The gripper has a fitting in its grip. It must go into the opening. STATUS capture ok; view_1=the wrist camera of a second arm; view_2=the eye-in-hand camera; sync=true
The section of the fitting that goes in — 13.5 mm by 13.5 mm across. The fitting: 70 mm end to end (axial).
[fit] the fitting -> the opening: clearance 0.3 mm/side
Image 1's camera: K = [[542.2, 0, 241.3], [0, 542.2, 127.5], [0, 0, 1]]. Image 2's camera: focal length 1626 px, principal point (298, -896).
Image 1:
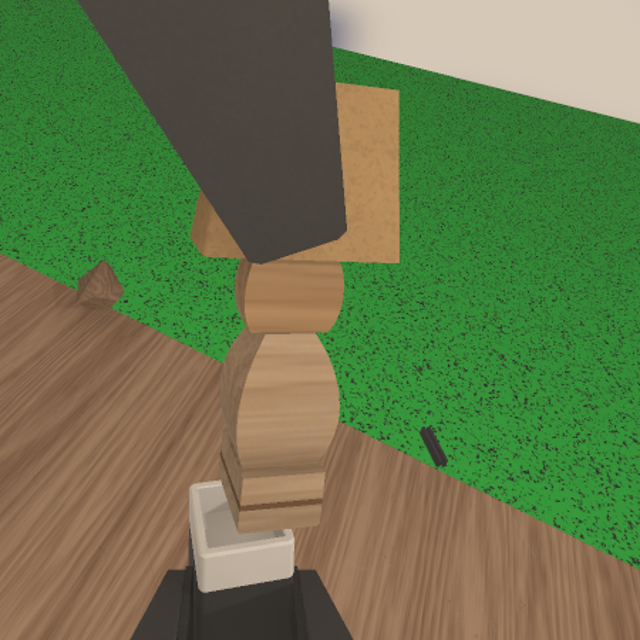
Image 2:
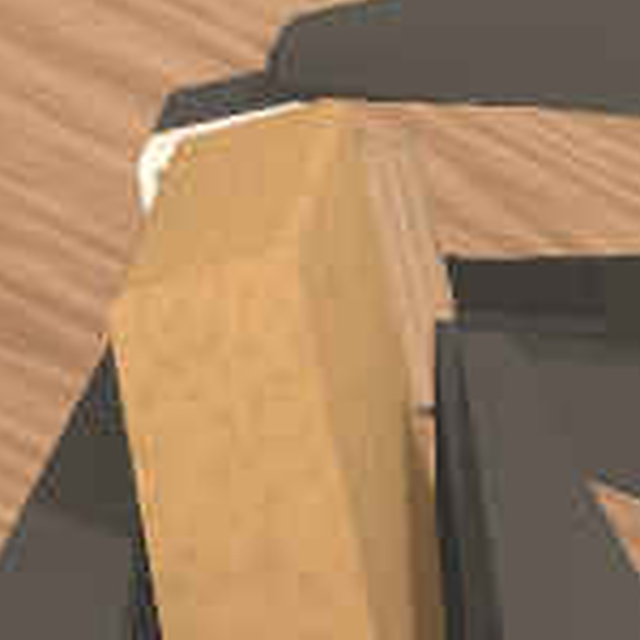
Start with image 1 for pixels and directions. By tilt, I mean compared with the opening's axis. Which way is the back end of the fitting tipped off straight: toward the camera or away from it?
The back end is tipped away from the camera.

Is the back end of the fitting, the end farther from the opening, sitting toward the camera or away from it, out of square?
Away from it

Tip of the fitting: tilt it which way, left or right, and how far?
5° to the right

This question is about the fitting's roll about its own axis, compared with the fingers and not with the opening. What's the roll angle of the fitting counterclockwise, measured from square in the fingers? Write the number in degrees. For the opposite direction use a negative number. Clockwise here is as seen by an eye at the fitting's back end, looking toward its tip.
14

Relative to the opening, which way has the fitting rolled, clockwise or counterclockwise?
Counterclockwise

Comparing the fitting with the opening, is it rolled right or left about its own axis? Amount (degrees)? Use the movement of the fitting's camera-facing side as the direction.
Right, 3°

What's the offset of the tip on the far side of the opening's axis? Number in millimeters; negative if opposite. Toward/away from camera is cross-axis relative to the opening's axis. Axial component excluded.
-12

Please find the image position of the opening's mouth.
(239, 510)

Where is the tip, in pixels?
(265, 500)

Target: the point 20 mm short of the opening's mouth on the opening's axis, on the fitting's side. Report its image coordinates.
(241, 412)

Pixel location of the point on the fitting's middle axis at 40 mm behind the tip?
(291, 263)

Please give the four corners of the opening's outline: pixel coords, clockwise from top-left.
(197, 487), (265, 478), (284, 535), (207, 547)

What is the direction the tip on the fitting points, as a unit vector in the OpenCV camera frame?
[-0.10, 0.99, 0.03]

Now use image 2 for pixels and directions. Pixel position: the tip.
(362, 233)

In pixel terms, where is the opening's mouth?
(236, 237)

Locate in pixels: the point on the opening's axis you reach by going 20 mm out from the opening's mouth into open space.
(218, 319)

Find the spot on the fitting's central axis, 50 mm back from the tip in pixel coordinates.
(300, 433)

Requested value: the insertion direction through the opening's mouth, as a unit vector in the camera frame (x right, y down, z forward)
[0.05, 0.31, 0.95]

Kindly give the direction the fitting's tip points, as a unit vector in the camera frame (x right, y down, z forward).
[0.12, 0.38, 0.92]

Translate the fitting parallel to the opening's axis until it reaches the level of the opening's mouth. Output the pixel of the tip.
(363, 188)

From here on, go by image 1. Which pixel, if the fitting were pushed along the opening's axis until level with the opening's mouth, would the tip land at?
(264, 570)
